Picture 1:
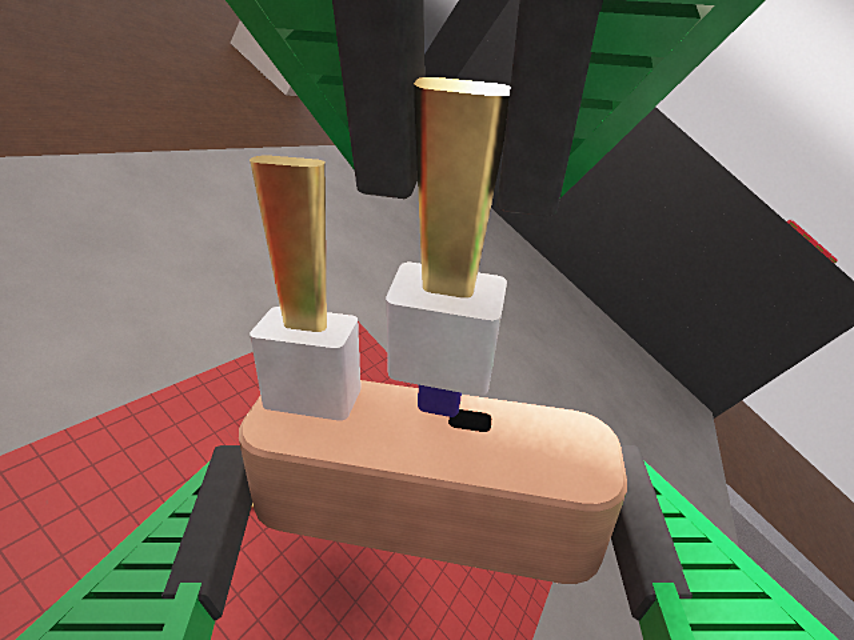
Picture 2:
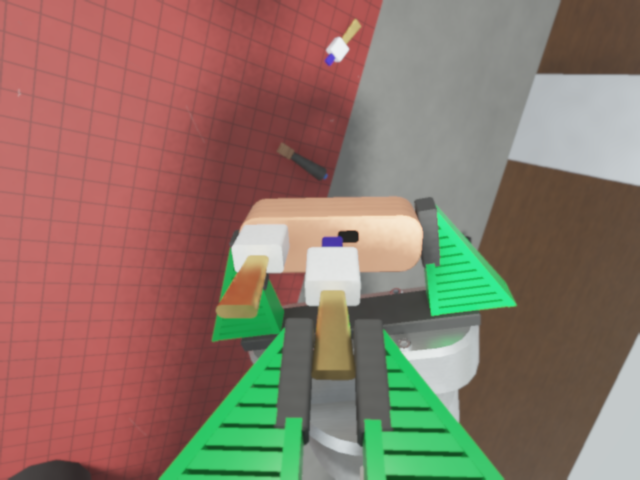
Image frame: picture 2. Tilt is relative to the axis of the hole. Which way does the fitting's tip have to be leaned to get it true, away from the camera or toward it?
Away
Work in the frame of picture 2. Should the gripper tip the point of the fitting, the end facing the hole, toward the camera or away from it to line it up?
Away from it
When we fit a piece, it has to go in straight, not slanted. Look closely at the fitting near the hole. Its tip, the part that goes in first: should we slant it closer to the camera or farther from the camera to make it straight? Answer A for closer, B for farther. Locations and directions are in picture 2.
B
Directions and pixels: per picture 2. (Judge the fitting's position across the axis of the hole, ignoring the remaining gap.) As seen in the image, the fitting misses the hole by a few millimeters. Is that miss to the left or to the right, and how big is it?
To the left, 4.7 mm
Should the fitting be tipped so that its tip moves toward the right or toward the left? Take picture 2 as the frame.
Its tip should move toward the right.
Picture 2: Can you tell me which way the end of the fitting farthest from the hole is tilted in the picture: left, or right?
Right
